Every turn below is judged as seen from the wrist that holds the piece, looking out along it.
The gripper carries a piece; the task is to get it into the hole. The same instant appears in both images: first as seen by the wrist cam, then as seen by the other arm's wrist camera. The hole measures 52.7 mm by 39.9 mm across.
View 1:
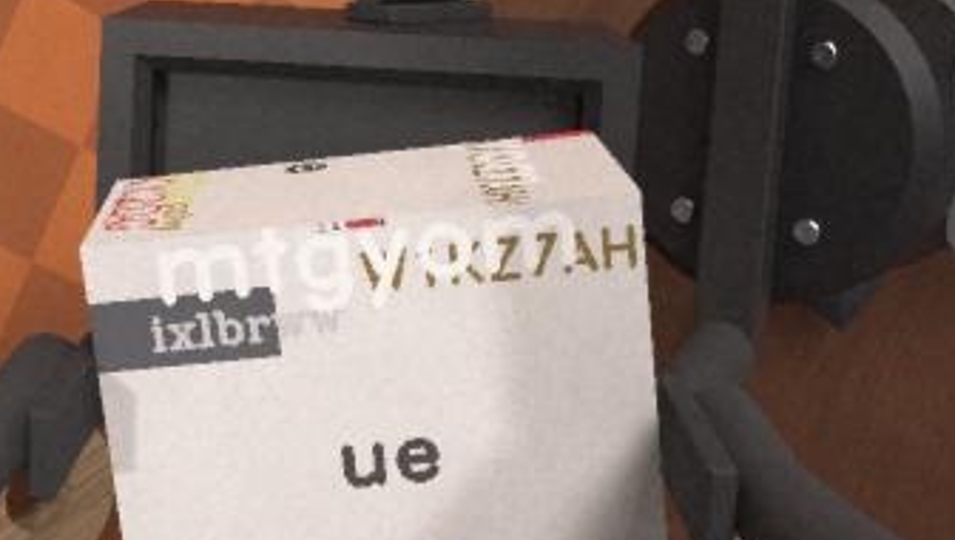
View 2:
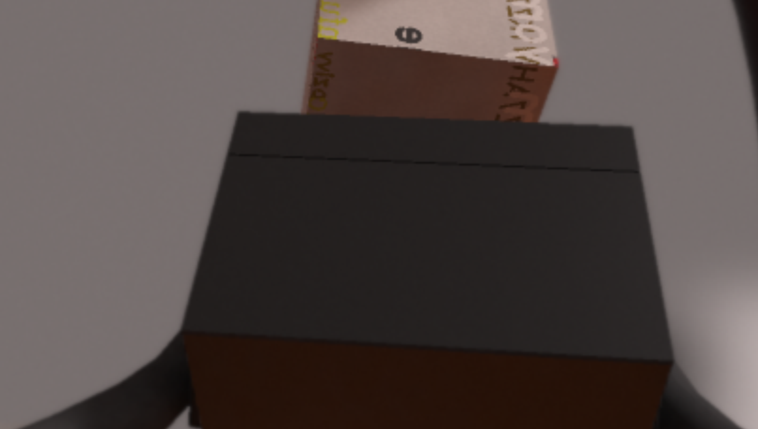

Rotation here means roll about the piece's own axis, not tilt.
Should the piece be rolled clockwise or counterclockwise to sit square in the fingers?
clockwise
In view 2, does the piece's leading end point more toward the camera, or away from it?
toward
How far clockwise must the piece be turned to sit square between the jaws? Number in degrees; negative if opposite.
9.3
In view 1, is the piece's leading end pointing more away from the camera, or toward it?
away
